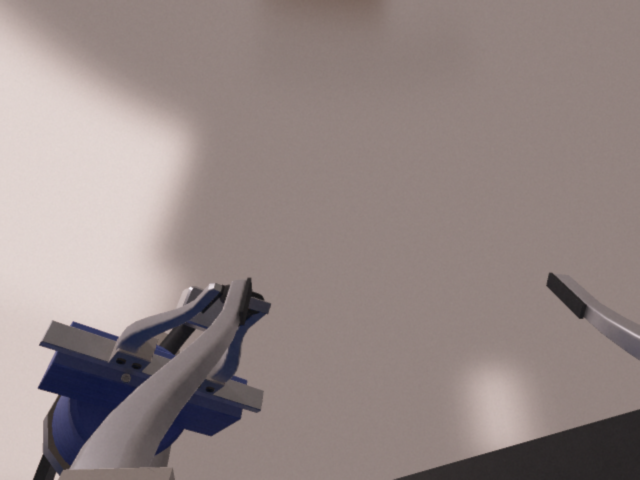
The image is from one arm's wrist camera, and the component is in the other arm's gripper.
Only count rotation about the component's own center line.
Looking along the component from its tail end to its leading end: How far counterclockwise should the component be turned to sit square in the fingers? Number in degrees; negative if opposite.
5.1

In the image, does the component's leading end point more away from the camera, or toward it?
toward

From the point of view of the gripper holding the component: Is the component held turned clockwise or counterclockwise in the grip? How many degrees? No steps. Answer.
clockwise, 5.1 deg
